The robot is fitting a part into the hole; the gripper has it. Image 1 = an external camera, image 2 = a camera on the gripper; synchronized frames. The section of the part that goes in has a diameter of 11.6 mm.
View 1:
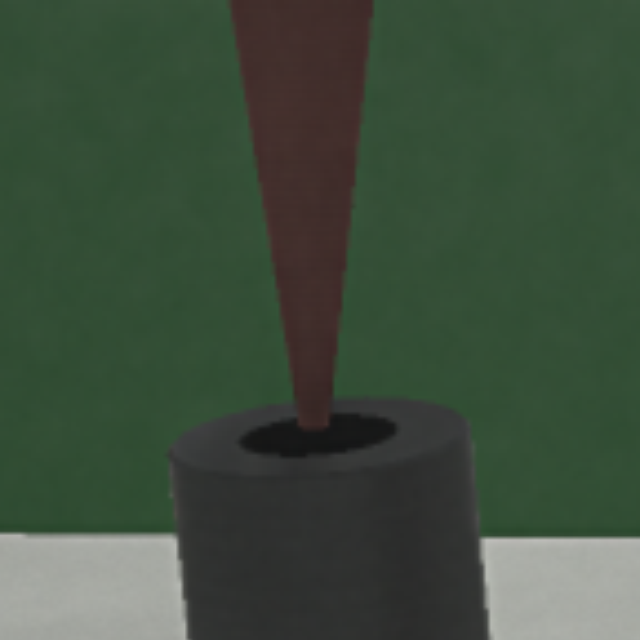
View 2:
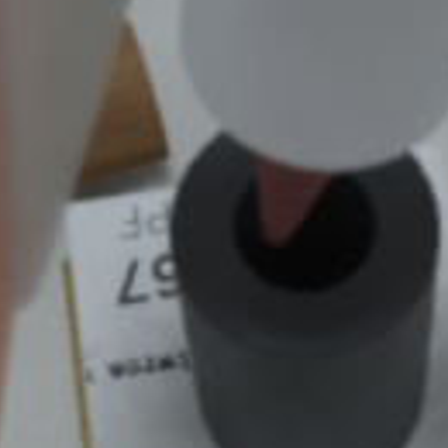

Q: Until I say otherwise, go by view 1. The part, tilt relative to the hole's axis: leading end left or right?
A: left
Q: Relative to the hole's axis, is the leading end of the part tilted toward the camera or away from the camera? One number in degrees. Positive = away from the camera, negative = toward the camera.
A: -6
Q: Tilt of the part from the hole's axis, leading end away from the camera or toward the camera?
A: toward
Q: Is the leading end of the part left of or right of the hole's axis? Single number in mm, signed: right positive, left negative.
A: -0.3
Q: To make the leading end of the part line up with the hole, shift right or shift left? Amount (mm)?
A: right, 0.3 mm
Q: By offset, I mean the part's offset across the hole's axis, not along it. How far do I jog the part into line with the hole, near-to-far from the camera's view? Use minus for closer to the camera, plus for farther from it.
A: +2.6 mm
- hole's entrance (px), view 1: [318, 435]
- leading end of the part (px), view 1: [314, 426]
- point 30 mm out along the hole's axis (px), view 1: [280, 54]
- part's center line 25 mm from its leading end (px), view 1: [304, 101]
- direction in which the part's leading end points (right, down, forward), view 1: [0.01, 0.96, 0.28]
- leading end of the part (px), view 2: [277, 230]
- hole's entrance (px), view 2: [304, 224]
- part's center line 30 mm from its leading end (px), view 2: [316, 70]
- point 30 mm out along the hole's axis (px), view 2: [297, 62]
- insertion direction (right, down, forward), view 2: [0.03, 0.56, 0.83]
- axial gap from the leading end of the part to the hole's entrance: 1.4 mm
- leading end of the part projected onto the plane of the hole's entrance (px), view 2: [277, 236]
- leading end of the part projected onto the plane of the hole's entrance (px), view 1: [316, 443]
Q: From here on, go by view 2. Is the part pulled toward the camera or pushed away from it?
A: pulled
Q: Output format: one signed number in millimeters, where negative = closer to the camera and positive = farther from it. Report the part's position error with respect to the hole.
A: -1.0
